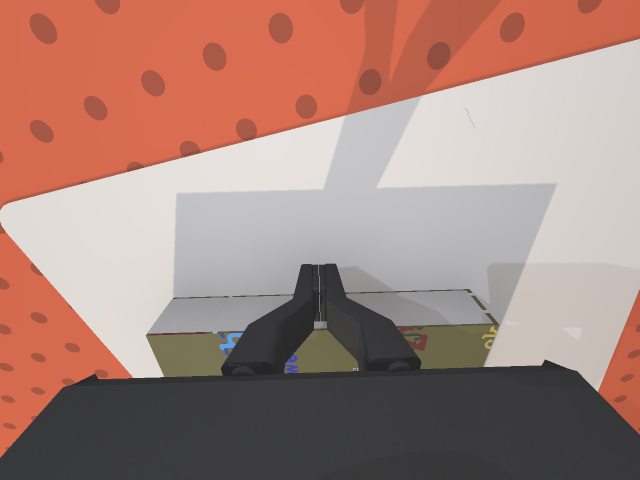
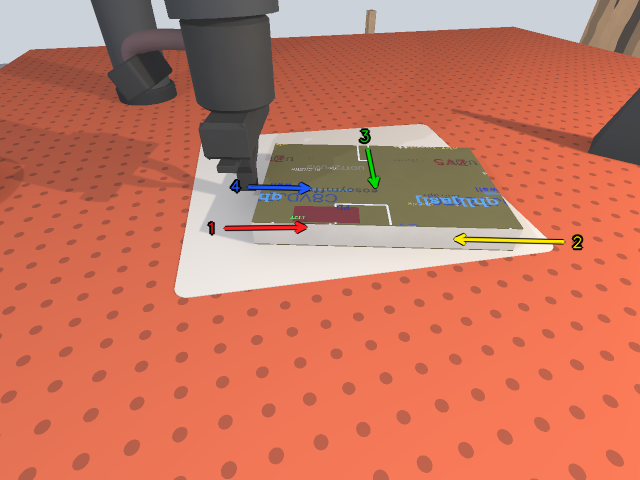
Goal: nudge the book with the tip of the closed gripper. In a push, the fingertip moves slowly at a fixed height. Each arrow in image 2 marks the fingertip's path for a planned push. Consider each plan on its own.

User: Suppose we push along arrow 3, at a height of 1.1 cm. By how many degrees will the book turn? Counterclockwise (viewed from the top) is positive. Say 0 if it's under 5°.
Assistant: 0

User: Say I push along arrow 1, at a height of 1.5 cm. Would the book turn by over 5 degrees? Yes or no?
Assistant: Yes

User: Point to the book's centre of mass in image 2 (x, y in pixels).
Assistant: (376, 189)
